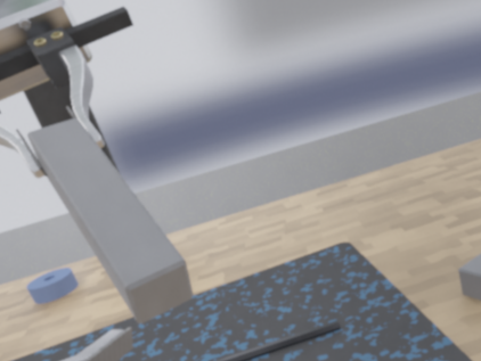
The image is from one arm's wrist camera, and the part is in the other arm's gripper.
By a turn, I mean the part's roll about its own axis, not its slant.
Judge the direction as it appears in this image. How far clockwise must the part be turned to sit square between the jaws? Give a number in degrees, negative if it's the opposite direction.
-9
